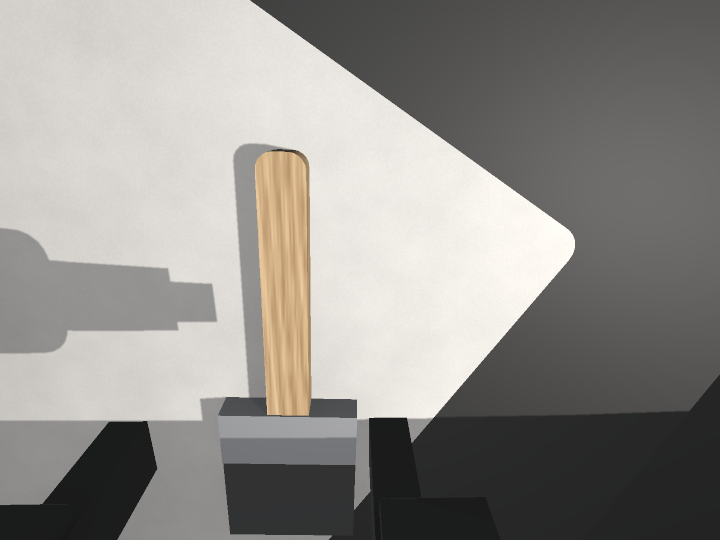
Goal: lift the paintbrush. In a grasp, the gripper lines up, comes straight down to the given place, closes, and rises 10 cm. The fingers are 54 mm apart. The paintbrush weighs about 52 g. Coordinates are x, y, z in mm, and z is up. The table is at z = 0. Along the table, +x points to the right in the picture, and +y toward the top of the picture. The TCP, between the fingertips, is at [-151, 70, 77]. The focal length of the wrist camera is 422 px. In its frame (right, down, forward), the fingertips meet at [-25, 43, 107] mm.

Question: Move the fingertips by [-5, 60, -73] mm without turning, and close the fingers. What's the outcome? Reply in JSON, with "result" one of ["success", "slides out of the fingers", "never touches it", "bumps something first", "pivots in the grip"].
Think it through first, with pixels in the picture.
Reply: Open fingertips: [201, 166] and [349, 165]
Their height above the table: 5 mm
Way in: clear.
The fingers overlap it by 7 mm from their tips.
Width at the pads: 17 mm
Once gripped, the pads press on it head-on.
Weight: about 52 g
Center of mass: [290, 412], 108 mm horizontally from the middle of where it's gripped
The pads can hold that.
Answer: {"result": "success"}
